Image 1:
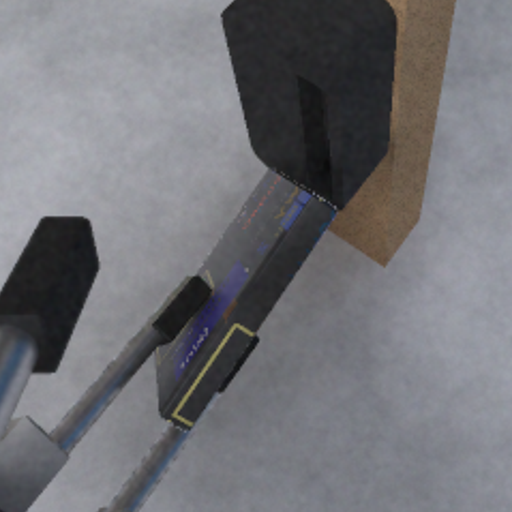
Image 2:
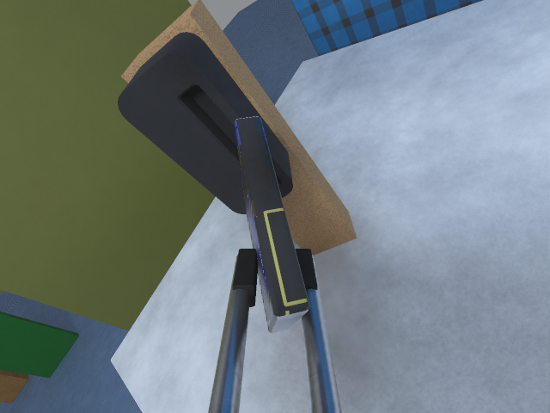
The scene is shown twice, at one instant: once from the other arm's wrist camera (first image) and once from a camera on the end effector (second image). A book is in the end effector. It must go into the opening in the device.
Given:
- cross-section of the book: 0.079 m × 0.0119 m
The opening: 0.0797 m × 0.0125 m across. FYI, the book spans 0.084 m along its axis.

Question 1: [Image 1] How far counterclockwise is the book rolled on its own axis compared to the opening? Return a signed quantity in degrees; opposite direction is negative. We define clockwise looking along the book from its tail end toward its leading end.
-33
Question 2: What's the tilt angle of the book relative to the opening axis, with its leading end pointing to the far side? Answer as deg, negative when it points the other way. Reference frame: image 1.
-18
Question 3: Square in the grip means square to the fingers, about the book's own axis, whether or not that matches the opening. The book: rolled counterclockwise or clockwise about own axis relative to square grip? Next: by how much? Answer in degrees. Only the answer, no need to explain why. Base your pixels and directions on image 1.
2° clockwise
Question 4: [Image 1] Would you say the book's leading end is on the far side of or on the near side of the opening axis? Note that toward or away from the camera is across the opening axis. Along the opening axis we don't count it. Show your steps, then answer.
Image 1: leading end at (300, 185), opening at (314, 143)
Image 2: leading end at (250, 168), opening at (237, 146)
Let g be the gap along the axis, d the offset away from image 1's camera, and s the offset to the right in image 1
s ≈ 6.1 mm
In image 1 it looks 15.4 mm out along the axis: 0.93 g + 0.37 d = 15.4
In image 2 it looks 11.0 mm out along the axis: 0.57 g + 0.77 d - 0.3 s = 11.0
Solving: g = 14.1 mm, d = 6.2 mm
Answer: far side
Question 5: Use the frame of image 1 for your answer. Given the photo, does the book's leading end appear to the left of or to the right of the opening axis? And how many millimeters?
6.1 mm right
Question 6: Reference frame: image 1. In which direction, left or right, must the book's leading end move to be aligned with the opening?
left
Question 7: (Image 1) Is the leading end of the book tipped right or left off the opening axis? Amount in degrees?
6° left
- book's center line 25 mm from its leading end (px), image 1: (262, 241)
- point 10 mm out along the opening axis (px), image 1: (298, 162)
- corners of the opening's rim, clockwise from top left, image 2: (178, 98), (196, 84), (282, 183), (267, 191)
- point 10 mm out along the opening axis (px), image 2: (236, 157)
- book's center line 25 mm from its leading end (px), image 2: (258, 206)
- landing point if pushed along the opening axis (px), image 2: (250, 153)
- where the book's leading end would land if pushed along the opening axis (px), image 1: (323, 158)
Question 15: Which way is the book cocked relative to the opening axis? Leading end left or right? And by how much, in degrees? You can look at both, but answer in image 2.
11° left
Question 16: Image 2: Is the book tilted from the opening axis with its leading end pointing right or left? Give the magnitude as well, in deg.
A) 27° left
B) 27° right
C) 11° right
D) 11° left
D
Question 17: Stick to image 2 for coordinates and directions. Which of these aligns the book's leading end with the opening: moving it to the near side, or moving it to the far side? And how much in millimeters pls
4.0 mm to the near side
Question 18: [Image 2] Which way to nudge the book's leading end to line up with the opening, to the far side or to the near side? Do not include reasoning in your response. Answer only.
near side
